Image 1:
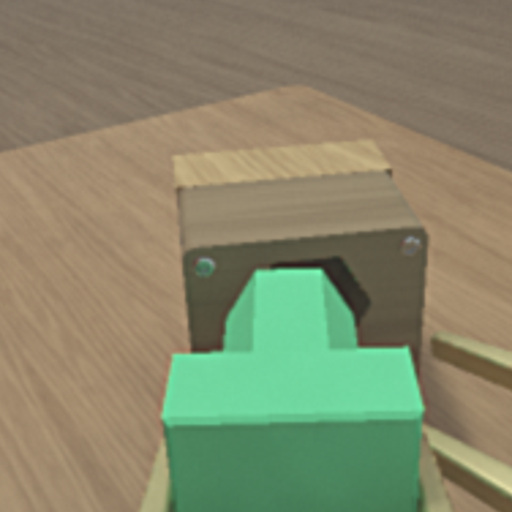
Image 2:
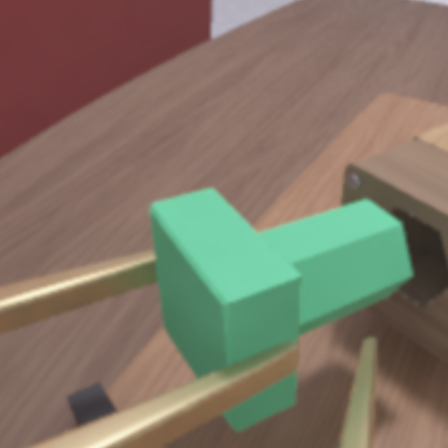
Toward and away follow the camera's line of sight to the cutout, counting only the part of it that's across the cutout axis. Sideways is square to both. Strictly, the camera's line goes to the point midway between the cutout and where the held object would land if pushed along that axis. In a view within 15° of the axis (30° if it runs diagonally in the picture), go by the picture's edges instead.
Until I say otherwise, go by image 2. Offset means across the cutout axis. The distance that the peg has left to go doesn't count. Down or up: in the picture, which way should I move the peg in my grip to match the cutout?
down
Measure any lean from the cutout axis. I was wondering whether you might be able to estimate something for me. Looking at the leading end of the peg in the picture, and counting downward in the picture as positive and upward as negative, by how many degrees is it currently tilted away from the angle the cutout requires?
+7°
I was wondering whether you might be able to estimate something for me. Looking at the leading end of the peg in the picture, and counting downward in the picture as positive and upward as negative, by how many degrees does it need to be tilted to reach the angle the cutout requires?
-7°
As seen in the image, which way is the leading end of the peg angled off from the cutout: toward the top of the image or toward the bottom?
bottom
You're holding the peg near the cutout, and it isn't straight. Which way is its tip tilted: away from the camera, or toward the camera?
toward
